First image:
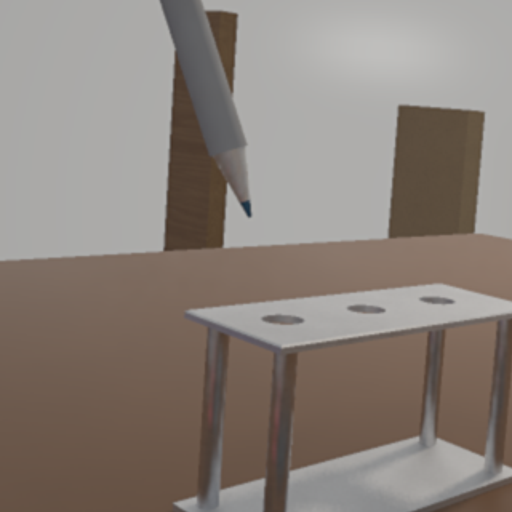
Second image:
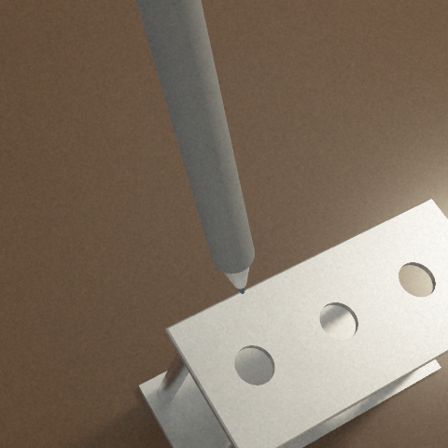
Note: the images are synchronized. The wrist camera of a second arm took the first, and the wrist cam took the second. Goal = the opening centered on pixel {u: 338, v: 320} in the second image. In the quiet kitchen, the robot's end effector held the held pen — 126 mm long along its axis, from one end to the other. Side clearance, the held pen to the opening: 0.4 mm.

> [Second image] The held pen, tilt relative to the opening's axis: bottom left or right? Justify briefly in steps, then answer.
Bottom at [242, 292]
50 mm back along its center line: [206, 151]
If it were straight, that would be at [316, 173]
The difference has a component of 101.3 px left
At about 5.83 px/mm, that's 101.3 / 5.83 = 17.4 mm
Its upper end leans asin(17.4 / 50) = 20° that way, so its bottom points right
Answer: right
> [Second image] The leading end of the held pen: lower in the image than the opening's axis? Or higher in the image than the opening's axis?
lower
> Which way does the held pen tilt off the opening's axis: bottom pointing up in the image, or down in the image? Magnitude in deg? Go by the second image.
down, 6°
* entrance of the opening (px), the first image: [366, 309]
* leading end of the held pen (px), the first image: [250, 217]
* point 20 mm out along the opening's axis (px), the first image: [372, 227]
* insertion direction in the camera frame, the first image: [-0.08, 0.99, 0.09]
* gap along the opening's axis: 21.4 mm
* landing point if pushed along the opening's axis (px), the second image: [220, 328]
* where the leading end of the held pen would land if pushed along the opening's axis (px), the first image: [244, 310]
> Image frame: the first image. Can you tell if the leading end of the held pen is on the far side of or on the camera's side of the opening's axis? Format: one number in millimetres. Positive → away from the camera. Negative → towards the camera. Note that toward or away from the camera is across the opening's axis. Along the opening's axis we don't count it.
-8.4
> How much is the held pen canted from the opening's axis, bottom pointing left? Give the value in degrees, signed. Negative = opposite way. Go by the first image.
-21
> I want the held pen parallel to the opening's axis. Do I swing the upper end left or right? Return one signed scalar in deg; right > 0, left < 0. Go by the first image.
21
